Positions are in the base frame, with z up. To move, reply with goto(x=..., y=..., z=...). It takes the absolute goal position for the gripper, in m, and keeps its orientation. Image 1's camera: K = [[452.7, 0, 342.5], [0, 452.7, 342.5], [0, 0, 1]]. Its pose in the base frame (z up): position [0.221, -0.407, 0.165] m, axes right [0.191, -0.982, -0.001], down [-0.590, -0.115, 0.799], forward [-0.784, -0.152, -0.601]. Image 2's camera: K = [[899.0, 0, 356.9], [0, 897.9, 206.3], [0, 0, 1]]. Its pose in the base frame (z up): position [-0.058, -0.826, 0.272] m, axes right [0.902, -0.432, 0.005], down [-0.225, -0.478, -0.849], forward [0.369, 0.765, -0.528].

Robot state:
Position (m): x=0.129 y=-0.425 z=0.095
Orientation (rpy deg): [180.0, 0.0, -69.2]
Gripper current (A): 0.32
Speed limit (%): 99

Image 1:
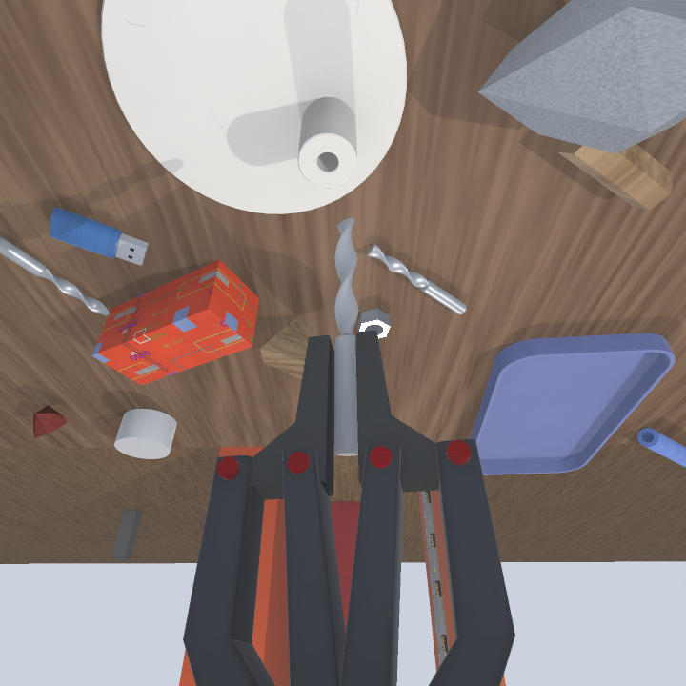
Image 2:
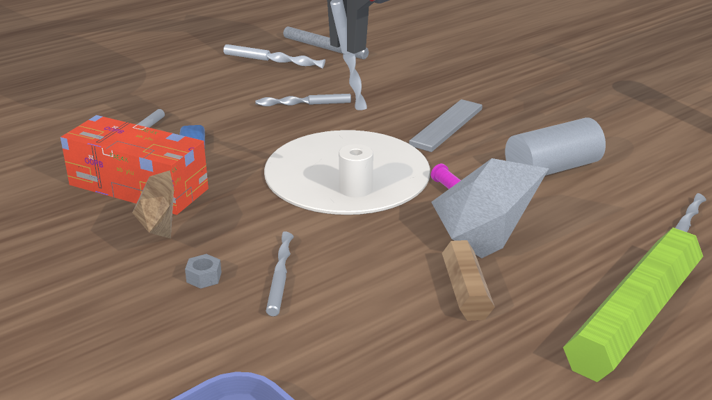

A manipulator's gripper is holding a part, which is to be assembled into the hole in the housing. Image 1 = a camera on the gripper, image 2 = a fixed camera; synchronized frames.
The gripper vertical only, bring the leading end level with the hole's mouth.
goto(x=0.129, y=-0.425, z=0.065)

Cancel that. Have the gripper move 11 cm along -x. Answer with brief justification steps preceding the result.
Now at x=0.129 y=-0.425 z=0.095
Move by x=-0.110 y=0.000 z=0.000
x: 0.129 - 0.110 = 0.019
y: -0.425 + 0.000 = -0.425
z: 0.095 + 0.000 = 0.095
Answer: goto(x=0.019, y=-0.425, z=0.095)
